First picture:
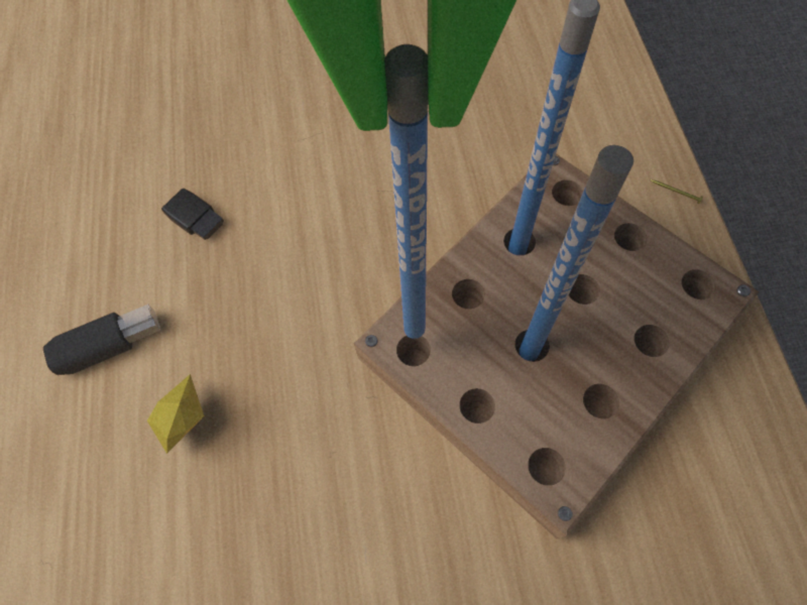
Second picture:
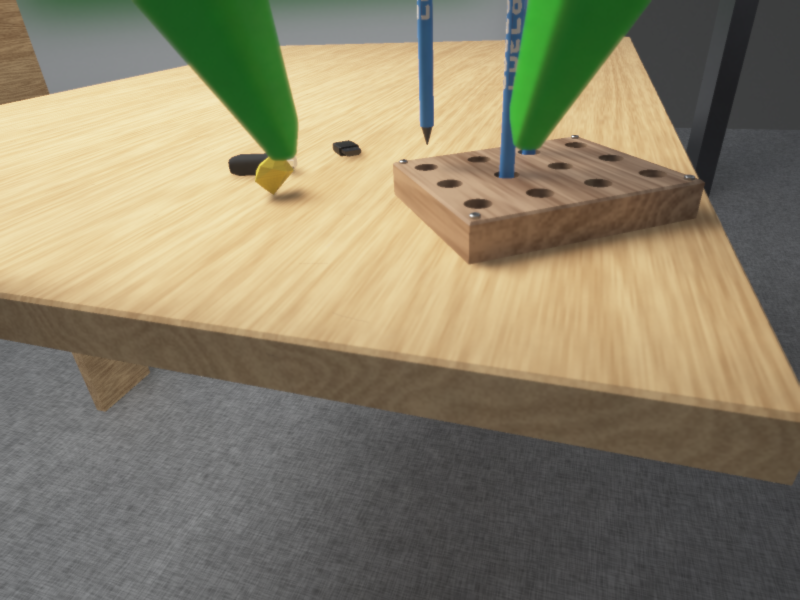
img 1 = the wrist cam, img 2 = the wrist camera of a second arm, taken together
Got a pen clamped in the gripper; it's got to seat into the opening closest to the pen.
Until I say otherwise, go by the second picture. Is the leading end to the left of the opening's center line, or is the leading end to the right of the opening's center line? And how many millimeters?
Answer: Right, 1 mm

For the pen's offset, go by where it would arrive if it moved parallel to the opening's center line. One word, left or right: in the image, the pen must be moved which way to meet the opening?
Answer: left

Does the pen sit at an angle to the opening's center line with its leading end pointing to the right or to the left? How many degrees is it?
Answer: Left, 0.3 degrees
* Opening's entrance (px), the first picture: (413, 350)
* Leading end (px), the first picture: (414, 338)
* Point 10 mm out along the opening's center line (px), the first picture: (412, 341)
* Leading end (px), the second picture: (427, 144)
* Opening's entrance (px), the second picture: (426, 167)
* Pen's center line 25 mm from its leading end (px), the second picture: (426, 100)
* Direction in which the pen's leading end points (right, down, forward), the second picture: [0.04, 0.86, 0.51]
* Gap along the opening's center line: 14 mm
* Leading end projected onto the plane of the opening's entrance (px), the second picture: (427, 167)
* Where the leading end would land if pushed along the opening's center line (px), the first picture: (415, 350)
